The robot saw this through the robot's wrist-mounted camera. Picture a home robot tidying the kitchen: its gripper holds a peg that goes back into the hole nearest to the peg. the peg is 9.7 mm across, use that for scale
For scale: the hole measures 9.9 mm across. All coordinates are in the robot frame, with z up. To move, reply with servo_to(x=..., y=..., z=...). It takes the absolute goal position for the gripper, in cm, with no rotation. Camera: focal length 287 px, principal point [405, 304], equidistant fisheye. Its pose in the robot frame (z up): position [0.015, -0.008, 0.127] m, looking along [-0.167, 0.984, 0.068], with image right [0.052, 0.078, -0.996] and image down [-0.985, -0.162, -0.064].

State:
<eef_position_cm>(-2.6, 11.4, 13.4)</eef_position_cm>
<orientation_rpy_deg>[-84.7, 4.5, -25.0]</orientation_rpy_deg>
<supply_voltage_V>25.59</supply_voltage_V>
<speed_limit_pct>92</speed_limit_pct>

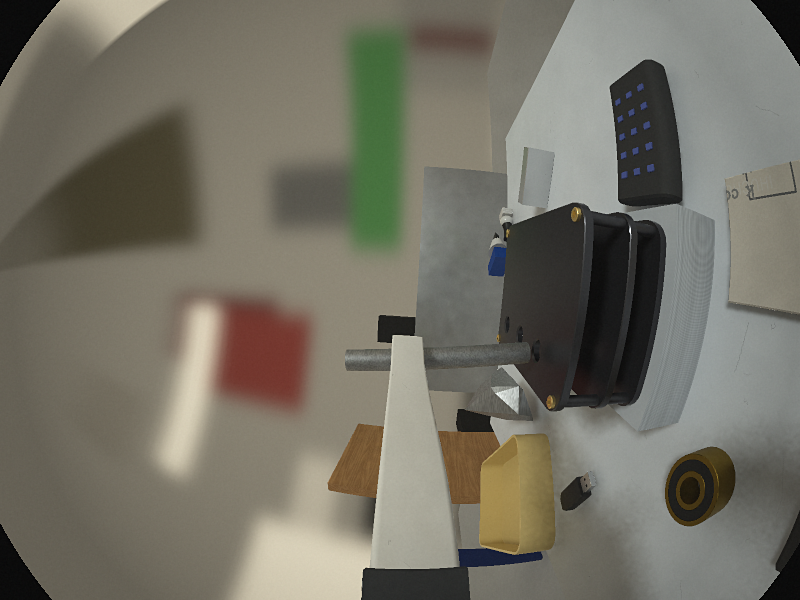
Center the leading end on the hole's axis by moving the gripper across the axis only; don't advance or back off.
servo_to(x=-2.5, y=11.5, z=13.4)
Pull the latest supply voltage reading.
25.59 V
